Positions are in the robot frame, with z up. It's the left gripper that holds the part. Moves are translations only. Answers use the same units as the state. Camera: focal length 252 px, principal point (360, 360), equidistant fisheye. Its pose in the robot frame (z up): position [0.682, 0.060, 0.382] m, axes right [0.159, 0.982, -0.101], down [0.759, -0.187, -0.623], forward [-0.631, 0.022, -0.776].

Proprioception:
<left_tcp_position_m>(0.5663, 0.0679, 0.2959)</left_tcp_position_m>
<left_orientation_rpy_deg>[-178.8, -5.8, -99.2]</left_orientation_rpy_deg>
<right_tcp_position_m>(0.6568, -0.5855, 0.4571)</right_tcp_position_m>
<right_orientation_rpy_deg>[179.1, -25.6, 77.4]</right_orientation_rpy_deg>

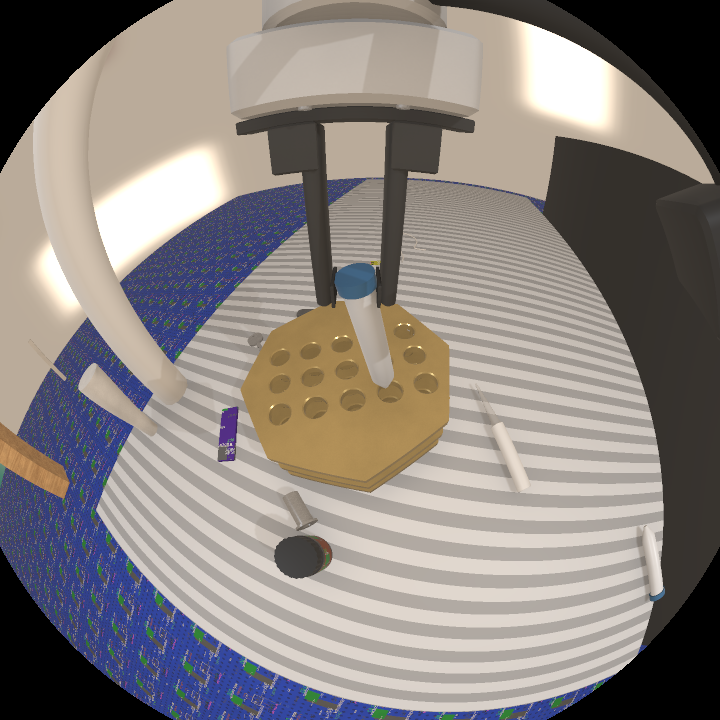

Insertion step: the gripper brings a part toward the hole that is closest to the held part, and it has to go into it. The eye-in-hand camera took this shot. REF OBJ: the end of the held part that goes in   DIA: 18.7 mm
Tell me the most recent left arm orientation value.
[-178.8, -5.8, -99.2]

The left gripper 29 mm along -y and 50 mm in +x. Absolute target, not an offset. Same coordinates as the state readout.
(0.6163, 0.0389, 0.2959)
